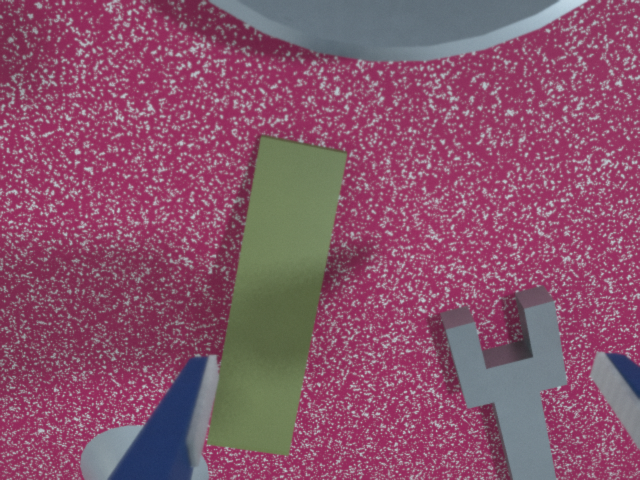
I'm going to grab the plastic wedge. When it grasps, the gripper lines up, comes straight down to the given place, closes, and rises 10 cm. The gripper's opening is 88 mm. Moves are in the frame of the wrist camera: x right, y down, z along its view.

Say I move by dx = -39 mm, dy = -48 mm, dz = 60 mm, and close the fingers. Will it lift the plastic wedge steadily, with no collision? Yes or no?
No

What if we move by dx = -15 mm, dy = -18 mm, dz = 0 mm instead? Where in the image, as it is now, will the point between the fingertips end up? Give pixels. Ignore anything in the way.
(340, 286)

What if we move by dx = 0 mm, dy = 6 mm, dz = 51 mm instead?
(380, 346)

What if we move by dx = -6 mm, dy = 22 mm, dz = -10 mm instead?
(384, 476)

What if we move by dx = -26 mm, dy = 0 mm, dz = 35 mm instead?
(300, 337)
